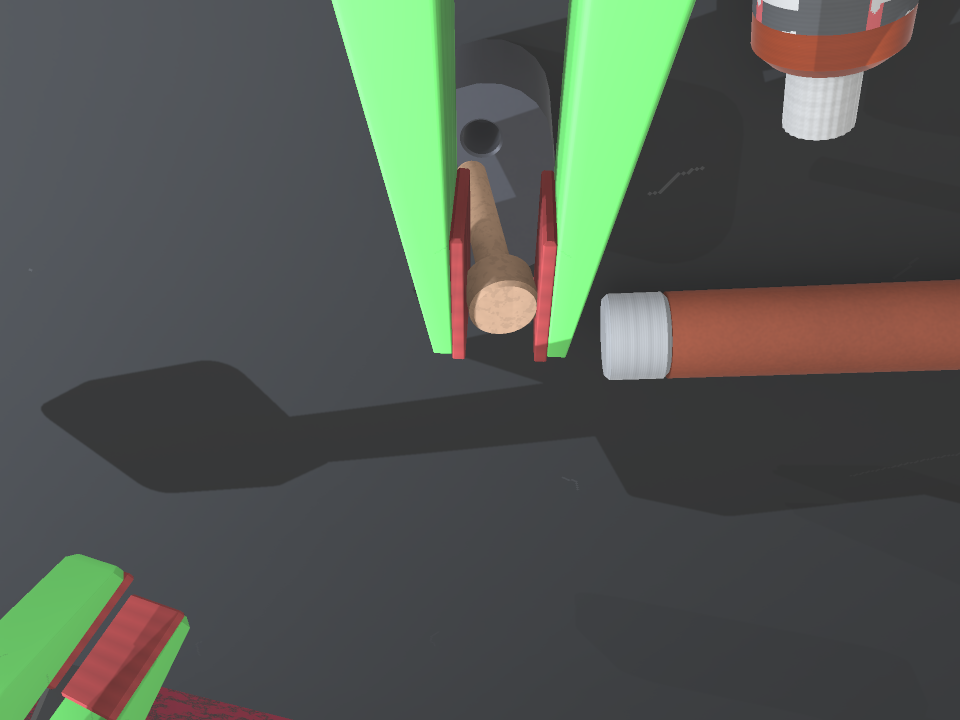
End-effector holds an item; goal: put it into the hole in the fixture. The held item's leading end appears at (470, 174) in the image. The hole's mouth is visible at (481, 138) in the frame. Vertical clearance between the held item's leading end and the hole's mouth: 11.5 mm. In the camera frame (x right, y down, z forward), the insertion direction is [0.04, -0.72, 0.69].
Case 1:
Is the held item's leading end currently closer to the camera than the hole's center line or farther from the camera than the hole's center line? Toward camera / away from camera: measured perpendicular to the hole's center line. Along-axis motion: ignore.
Closer

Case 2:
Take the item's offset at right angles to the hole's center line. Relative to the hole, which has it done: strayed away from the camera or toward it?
toward

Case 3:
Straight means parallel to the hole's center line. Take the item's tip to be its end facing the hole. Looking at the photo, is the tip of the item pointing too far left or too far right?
It's pointing too far left.

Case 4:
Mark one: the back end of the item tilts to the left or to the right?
right

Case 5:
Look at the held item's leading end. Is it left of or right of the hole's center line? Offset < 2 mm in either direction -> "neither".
neither

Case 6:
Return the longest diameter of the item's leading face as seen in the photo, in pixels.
31

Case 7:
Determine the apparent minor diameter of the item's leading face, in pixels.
26

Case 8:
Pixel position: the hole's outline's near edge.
(483, 121)

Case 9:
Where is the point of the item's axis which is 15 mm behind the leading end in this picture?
(486, 236)

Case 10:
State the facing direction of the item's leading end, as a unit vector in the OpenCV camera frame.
[-0.15, -0.72, 0.68]

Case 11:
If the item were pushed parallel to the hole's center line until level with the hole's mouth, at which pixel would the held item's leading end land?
(474, 134)

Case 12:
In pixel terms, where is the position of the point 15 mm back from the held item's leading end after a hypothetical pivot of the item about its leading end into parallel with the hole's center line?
(465, 235)
